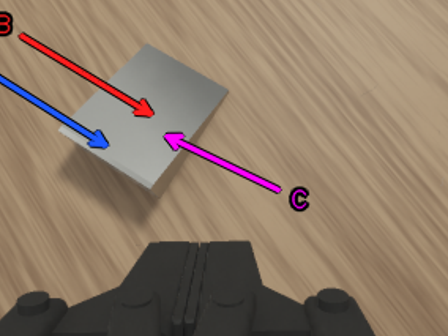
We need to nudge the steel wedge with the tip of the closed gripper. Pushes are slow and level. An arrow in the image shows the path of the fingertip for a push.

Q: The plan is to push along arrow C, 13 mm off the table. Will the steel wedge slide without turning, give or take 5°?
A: Yes.
